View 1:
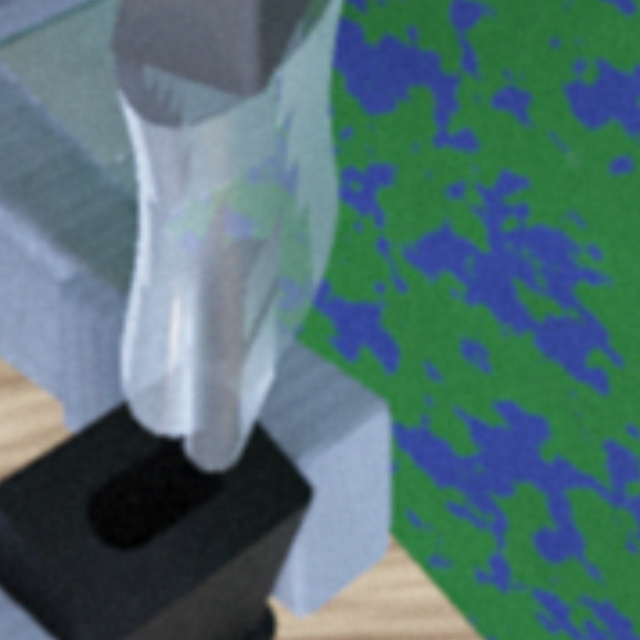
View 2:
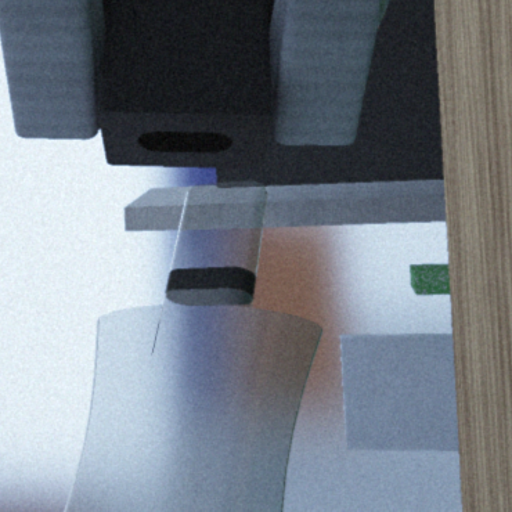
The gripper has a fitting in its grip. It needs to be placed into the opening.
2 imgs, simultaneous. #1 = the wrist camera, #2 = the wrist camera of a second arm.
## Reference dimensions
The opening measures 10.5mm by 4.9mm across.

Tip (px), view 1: [230, 410]
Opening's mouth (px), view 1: [156, 491]
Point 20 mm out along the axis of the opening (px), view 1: [223, 305]
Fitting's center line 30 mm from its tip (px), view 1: [239, 104]
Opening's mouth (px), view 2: [185, 142]
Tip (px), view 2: [227, 191]
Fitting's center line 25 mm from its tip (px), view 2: [183, 436]
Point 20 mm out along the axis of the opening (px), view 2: [181, 325]
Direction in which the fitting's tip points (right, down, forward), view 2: [0.18, -0.78, 0.61]
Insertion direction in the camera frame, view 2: [0.01, -0.86, 0.52]
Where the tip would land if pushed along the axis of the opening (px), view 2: [226, 144]
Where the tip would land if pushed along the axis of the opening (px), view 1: [211, 458]

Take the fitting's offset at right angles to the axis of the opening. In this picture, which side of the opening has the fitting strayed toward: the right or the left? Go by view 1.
It has strayed toward the right.

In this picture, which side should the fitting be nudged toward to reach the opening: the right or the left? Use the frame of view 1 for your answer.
It should be nudged toward the left.

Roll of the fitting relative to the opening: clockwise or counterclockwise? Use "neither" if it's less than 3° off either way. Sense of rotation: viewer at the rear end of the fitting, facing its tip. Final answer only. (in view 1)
Counterclockwise

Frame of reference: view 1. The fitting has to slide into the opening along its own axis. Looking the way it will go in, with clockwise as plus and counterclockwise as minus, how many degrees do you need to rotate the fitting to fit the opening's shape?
+27.1°

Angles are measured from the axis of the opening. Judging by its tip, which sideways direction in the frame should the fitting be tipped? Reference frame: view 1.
Left

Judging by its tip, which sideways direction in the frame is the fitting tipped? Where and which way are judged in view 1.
Right

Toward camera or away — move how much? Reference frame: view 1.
3.8 mm toward the camera.

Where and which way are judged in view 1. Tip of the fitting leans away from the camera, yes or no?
Yes

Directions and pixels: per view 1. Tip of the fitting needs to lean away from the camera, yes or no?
No

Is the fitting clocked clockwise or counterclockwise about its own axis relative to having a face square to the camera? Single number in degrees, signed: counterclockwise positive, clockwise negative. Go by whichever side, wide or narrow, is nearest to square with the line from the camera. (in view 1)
-20.6

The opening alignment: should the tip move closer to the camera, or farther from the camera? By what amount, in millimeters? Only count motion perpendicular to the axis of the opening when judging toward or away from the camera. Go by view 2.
Closer, 0.4 mm

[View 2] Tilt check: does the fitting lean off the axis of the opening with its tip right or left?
Right

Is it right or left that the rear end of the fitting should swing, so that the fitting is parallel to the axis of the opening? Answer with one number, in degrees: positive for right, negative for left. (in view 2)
9.6
